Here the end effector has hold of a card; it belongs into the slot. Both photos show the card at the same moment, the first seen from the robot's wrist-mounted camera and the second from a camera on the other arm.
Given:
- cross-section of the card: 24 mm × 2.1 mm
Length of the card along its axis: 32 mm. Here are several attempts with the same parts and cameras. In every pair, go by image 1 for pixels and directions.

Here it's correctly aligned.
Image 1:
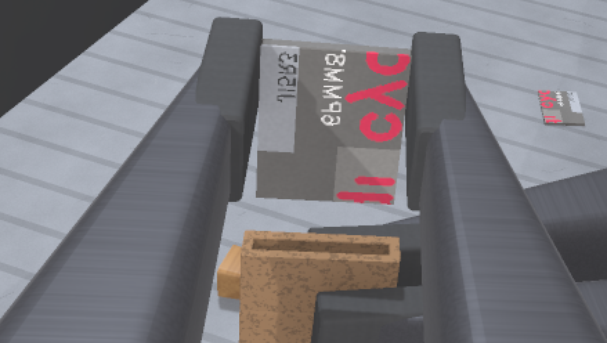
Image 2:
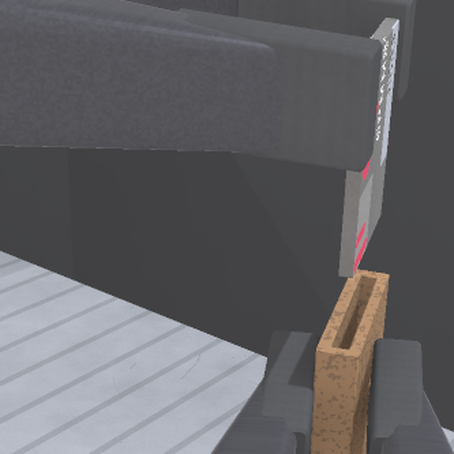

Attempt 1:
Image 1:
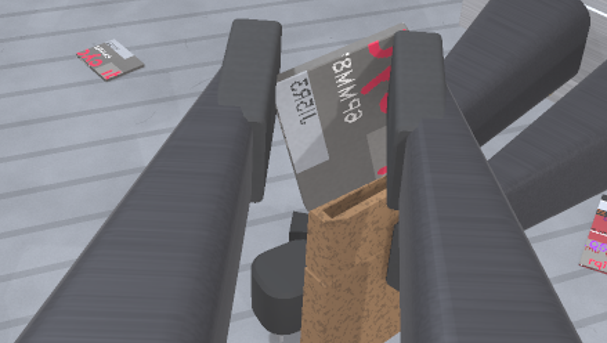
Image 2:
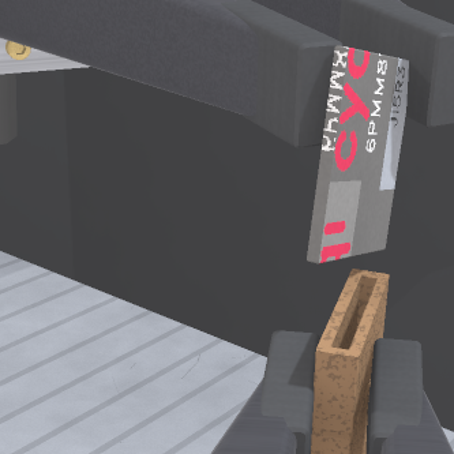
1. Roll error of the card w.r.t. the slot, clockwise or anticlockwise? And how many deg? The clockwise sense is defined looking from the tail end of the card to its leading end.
Clockwise, 17°
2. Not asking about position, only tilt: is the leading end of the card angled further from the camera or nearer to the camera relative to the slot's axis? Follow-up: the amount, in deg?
Further, 11°
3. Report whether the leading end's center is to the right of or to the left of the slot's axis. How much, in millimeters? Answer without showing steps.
Left, 2.1 mm
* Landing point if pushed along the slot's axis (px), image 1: (364, 206)

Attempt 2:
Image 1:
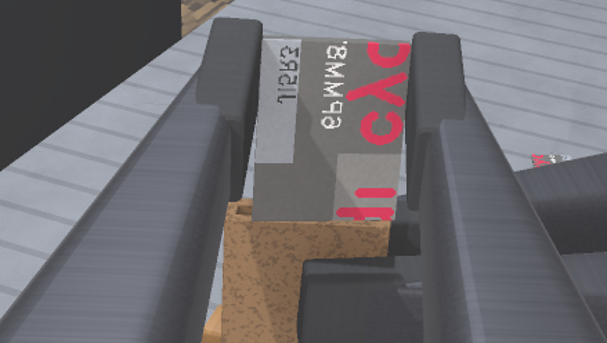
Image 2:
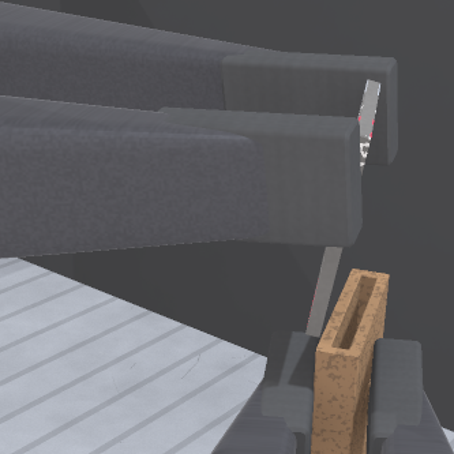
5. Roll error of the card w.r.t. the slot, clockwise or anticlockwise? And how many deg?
Anticlockwise, 7°
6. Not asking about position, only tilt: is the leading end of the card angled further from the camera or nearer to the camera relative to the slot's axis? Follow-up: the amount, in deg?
Nearer, 9°
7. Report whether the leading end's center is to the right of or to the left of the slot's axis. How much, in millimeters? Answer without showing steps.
Right, 2.6 mm
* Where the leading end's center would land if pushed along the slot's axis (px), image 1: (323, 231)
